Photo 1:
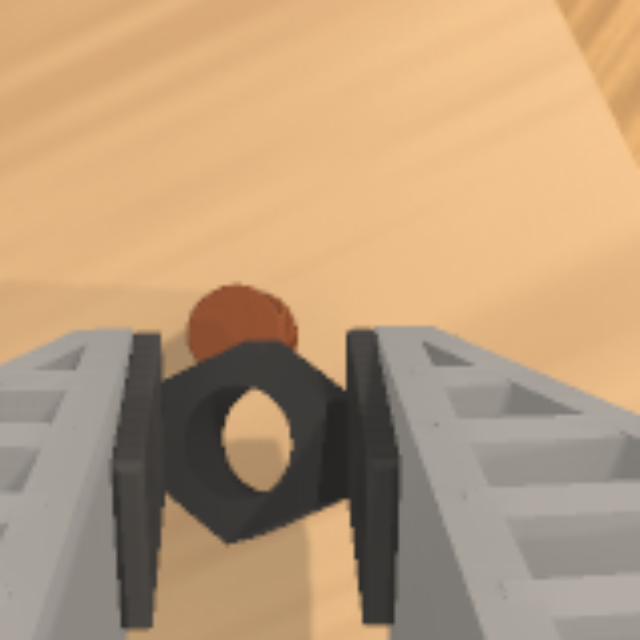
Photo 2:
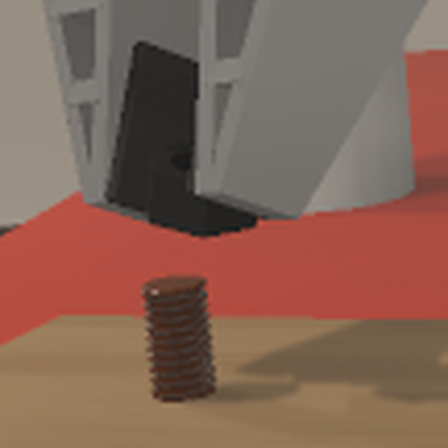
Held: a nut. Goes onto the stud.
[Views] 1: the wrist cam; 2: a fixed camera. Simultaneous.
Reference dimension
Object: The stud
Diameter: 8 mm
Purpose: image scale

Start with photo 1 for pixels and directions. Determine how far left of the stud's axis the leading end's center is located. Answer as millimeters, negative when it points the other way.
-3.8

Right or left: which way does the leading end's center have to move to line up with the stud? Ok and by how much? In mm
left, 3.8 mm

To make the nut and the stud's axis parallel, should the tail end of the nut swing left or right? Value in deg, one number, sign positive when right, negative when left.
16

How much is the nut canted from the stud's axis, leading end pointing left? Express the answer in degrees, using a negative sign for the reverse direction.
-16

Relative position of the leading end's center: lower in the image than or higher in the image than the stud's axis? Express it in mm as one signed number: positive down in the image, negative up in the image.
8.1

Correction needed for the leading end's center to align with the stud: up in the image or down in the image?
up
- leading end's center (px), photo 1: (273, 438)
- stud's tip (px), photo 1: (234, 333)
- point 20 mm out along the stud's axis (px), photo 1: (192, 327)
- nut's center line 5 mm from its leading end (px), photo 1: (247, 441)
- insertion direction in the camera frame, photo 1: [0.11, 0.17, 0.98]
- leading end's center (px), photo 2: (200, 214)
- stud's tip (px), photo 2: (173, 282)
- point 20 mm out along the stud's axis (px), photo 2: (156, 114)
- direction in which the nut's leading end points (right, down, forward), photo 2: [-0.11, 0.93, 0.34]
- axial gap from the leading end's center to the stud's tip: 6.2 mm
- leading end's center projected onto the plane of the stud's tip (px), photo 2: (205, 264)
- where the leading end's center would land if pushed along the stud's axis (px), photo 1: (282, 434)

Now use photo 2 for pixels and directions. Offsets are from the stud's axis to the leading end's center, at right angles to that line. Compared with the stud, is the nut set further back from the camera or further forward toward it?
Further back

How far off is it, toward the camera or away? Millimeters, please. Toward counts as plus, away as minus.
-8.0 mm
